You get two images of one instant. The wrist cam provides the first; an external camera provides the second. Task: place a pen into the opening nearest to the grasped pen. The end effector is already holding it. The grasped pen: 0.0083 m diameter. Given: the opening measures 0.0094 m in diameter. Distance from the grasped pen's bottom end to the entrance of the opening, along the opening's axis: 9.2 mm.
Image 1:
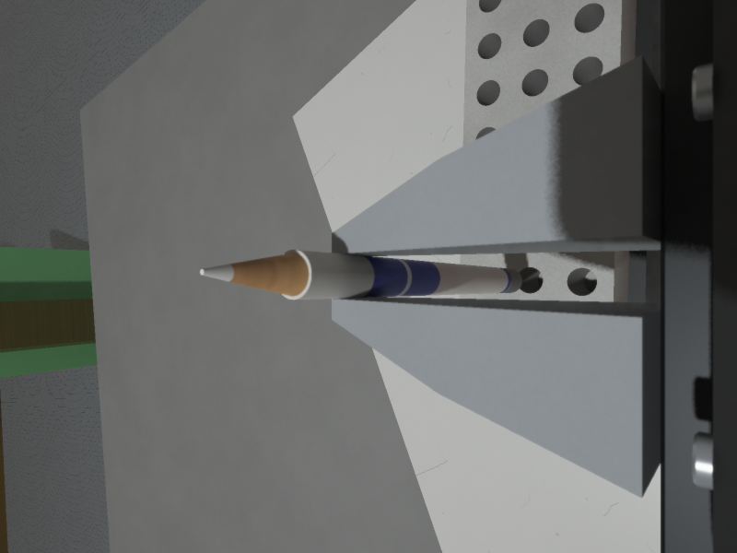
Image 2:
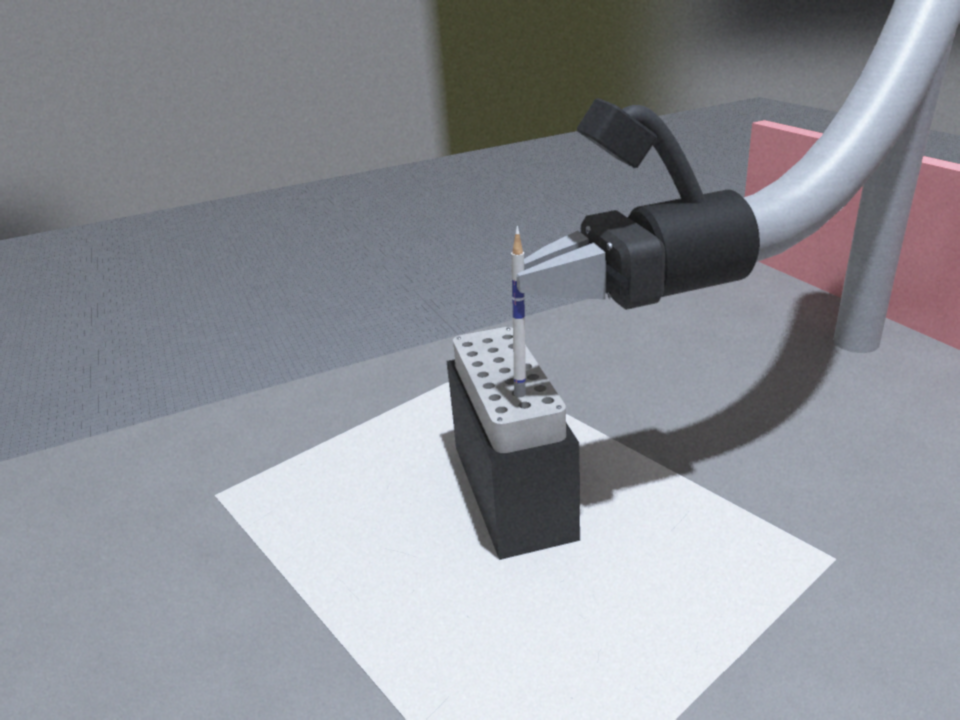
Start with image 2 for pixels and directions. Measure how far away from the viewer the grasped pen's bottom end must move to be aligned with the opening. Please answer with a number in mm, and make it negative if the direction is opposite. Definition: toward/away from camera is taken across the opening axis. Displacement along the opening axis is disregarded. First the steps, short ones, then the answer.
Image 2: leading end at (519, 395), opening at (524, 405)
Image 1: leading end at (511, 280), opening at (529, 280)
Let g be the gap along the axis, d the offset away from image 2's camera, and s the offset to the right in image 2
s ≈ -3.0 mm
In image 2 it looks 7.1 mm out along the axis: 0.84 g + 0.55 d = 7.1
In image 1 it looks 0.1 mm across the axis (down is positive): -0.95 d + 0.31 s = 0.1
Solving: g = 9.2 mm, d = -1.1 mm
Answer: 1.1

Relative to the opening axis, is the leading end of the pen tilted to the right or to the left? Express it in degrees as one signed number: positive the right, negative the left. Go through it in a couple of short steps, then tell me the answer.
Leading end at (519, 395)
50 mm back along its center line: (518, 331)
If it were straight, that would be at (516, 332)
The difference has a component of 2.5 px to the right
At about 1.48 px/mm, that's 2.5 / 1.48 = 1.7 mm
Its rear end leans asin(1.7 / 50) = 2° that way, so its leading end points to the left
Answer: -2
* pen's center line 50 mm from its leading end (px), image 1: (445, 279)
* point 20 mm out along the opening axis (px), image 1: (508, 280)
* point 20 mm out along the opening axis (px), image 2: (523, 381)
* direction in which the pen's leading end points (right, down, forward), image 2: [0.04, 0.88, 0.47]
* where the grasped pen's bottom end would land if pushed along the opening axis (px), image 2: (520, 406)
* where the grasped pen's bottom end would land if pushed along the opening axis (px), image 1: (520, 280)

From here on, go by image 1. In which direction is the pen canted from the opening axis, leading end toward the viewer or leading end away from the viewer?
away

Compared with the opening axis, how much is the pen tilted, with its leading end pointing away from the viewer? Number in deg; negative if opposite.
2
